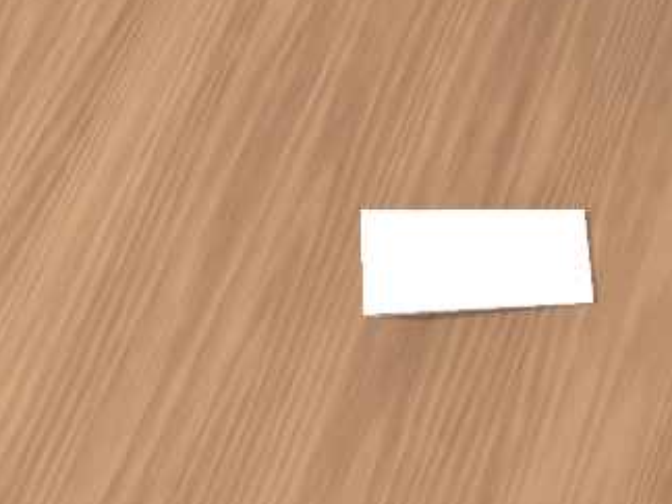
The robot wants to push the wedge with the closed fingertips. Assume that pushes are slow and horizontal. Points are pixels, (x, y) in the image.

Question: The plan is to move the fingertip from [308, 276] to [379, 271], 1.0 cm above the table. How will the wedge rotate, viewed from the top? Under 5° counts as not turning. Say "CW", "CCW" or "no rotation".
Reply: no rotation
